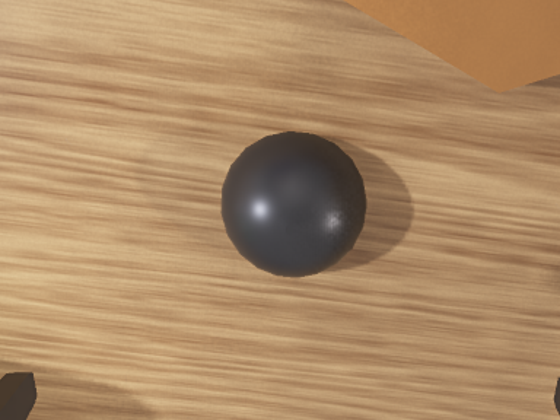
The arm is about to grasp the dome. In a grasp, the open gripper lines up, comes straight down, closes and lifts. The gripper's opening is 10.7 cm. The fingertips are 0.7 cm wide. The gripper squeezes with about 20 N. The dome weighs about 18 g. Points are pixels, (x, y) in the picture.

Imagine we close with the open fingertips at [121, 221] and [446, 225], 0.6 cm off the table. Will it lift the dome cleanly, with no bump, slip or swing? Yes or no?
Yes
